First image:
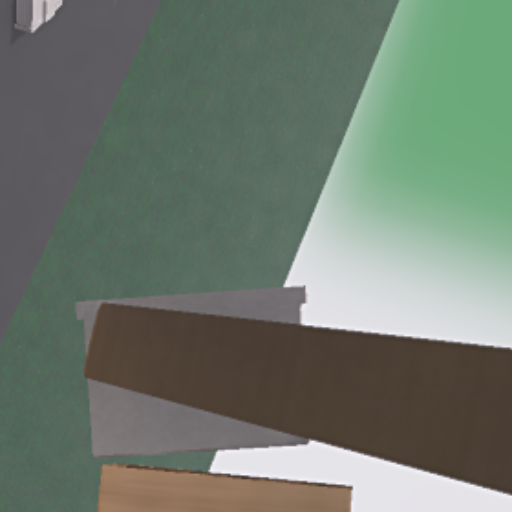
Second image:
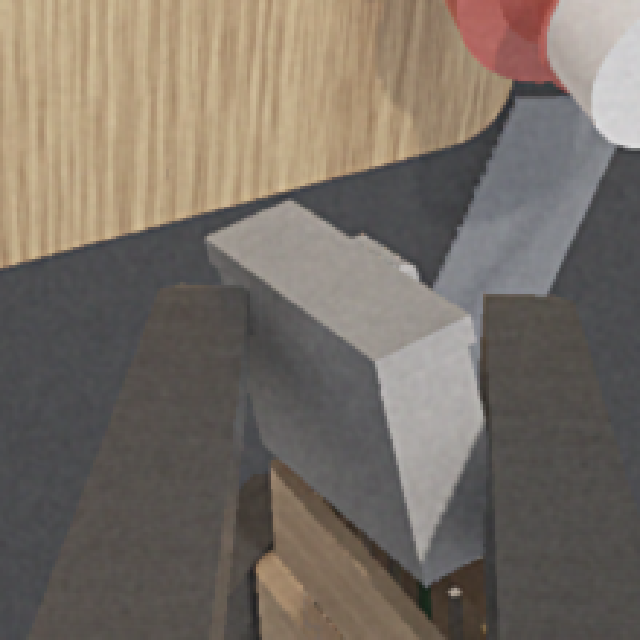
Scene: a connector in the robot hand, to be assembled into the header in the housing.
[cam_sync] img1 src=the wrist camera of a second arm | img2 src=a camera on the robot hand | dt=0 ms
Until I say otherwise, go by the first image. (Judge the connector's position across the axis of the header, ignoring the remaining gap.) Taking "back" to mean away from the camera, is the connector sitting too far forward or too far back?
too far forward
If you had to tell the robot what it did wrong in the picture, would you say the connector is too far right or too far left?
I'd say it's too far left.
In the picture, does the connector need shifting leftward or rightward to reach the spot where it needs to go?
It needs shifting rightward.
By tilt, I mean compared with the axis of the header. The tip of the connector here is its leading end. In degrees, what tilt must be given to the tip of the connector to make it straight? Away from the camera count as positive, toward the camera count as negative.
-5°
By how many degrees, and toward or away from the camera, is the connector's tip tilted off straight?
5 degrees, away from the camera.
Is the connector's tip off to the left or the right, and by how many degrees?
The right, 9°
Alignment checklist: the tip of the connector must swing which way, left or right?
left
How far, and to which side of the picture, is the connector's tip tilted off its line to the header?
9° to the right
